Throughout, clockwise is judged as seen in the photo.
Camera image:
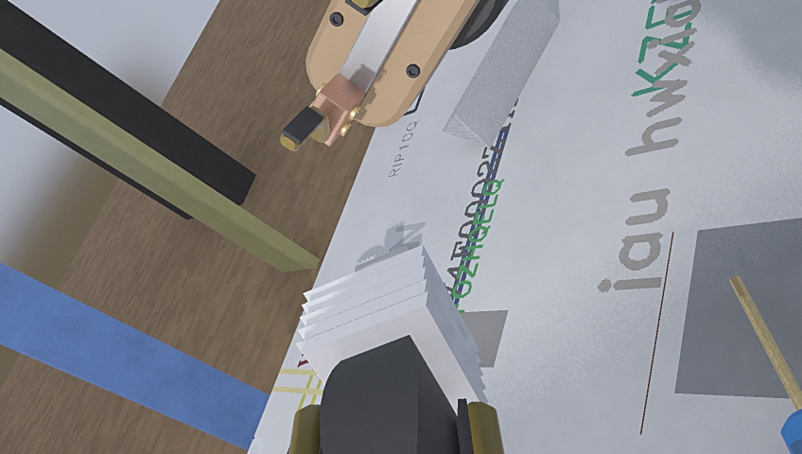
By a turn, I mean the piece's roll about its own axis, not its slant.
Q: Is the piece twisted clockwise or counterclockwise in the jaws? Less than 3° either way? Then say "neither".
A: counterclockwise

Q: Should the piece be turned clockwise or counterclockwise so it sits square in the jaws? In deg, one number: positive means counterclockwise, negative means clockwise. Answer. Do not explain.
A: -25
